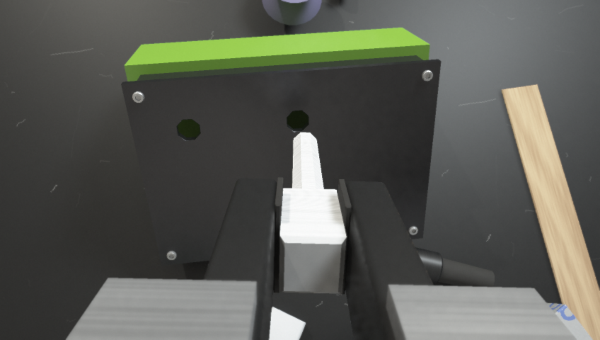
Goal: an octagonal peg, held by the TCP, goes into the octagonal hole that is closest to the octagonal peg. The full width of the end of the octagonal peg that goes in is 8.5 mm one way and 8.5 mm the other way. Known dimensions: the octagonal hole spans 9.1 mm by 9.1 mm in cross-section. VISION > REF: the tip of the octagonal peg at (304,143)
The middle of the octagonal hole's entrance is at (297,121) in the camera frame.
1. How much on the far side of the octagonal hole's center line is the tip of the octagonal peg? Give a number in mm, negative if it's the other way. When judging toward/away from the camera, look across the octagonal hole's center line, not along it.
-0.1

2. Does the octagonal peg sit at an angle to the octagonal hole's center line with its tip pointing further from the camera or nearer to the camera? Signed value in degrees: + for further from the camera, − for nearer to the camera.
9

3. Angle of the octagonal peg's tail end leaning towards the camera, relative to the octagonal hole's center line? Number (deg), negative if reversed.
9

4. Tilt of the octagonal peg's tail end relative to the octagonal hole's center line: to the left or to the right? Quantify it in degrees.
Left, 4°
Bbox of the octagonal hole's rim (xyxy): [286, 110, 308, 131]
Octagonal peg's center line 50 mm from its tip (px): (307,196)
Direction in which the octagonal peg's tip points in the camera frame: [0.00, -0.34, 0.94]
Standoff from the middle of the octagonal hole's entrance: 23.2 mm
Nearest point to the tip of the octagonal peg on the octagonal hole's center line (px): (305,144)
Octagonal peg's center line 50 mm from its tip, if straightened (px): (327,217)
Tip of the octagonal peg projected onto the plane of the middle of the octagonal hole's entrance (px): (297,120)
